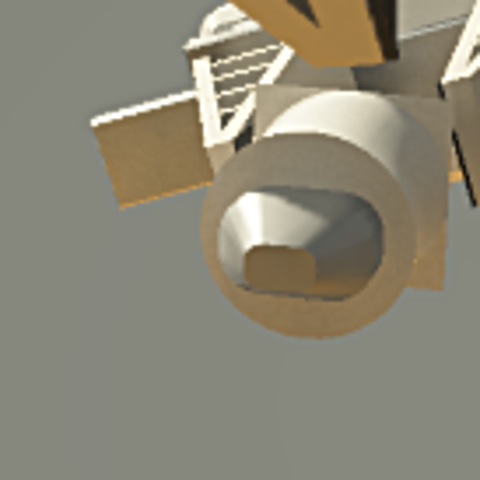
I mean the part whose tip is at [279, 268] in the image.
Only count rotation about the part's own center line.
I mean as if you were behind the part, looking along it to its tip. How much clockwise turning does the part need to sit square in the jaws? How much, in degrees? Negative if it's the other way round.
+20
